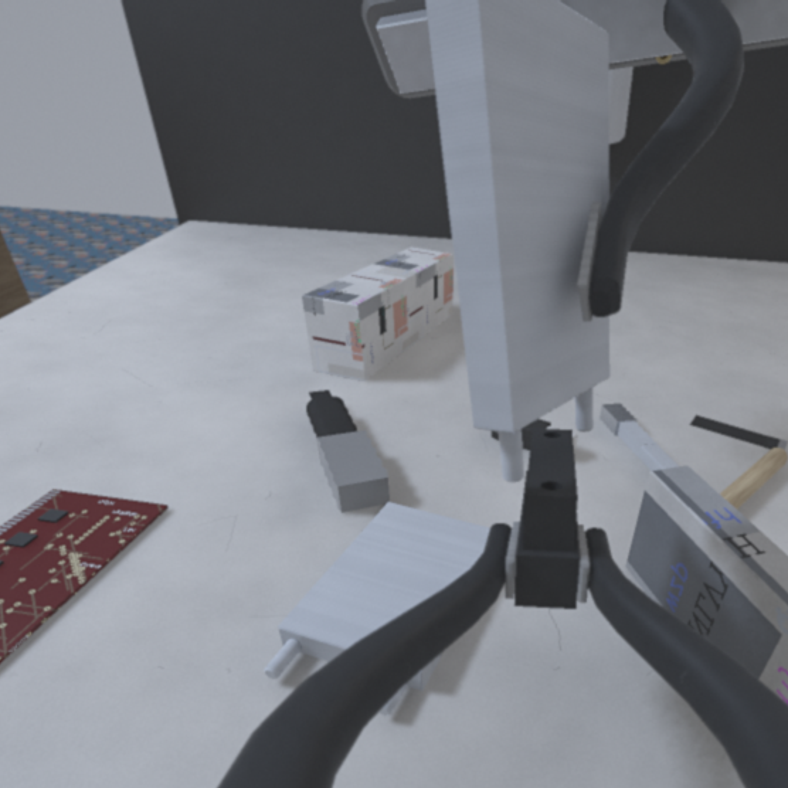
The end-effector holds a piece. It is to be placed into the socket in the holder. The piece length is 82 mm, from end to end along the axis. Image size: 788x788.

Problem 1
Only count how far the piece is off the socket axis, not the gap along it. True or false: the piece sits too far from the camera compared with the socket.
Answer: False
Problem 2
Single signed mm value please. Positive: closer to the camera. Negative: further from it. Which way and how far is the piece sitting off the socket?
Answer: 6.1
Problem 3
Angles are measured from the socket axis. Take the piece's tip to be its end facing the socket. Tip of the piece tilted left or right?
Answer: Right
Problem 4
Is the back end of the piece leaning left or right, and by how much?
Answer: Left, 6°
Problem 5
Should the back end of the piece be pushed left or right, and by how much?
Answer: Right, 6°
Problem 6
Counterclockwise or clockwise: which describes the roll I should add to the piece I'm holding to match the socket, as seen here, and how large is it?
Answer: Counterclockwise, 28°.
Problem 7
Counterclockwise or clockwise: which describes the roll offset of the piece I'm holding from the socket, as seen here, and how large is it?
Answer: Clockwise, 28°.
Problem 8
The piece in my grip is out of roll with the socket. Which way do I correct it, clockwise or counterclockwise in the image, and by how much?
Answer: Counterclockwise, by 28°.
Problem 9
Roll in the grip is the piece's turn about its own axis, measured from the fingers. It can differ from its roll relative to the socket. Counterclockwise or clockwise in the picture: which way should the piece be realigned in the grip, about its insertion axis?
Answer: counterclockwise
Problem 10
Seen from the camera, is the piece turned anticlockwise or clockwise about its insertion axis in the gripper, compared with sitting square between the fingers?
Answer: Clockwise
